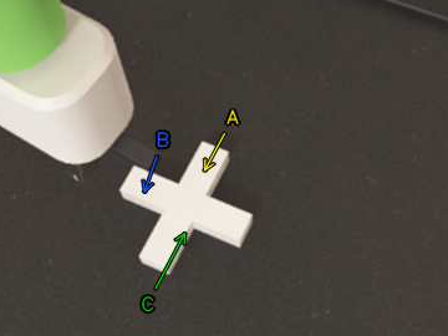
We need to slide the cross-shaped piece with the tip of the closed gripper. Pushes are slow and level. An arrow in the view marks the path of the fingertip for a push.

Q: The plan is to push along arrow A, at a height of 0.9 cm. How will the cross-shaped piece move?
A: It slides along with almost no turn.
